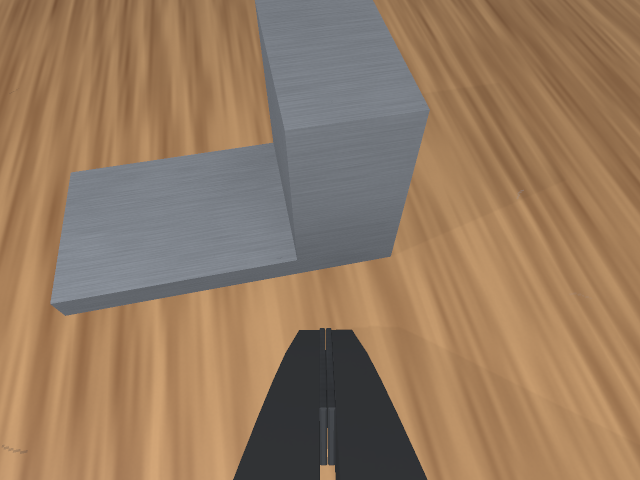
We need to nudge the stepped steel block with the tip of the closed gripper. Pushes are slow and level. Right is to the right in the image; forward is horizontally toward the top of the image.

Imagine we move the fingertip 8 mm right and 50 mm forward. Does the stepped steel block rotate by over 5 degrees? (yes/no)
yes

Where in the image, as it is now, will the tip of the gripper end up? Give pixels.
(346, 217)

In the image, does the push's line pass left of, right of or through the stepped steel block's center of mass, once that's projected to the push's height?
Right of it

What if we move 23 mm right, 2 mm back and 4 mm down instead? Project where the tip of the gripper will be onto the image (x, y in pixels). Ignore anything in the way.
(402, 360)
